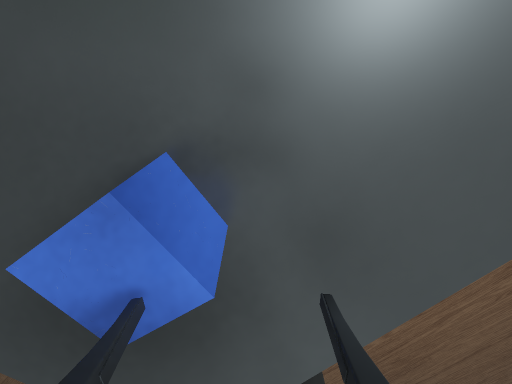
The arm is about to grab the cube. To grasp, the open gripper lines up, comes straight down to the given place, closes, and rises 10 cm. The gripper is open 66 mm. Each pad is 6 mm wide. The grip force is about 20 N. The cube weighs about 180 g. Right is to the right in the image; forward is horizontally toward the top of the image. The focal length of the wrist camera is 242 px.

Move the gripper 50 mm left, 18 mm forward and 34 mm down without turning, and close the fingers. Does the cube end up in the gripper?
No.

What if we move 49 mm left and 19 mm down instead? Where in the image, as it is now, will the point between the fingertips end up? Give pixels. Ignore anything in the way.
(125, 266)

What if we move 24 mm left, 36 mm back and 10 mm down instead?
(186, 341)

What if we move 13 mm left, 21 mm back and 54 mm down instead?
(219, 256)

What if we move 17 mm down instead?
(235, 269)
